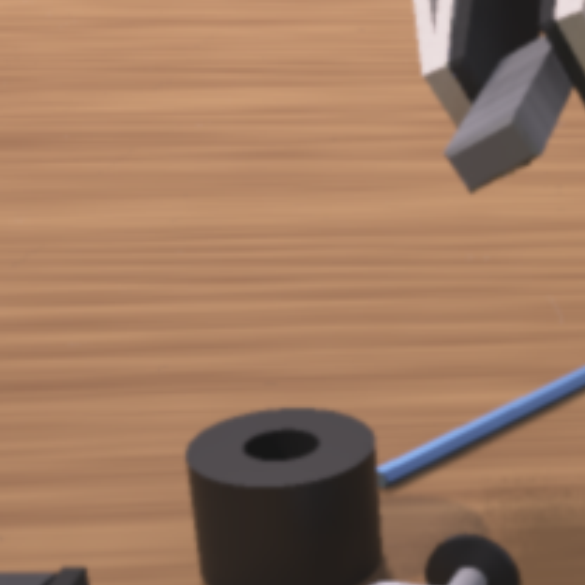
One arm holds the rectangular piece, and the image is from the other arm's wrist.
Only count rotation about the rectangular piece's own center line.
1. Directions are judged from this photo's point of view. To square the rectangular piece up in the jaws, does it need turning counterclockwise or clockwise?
Clockwise
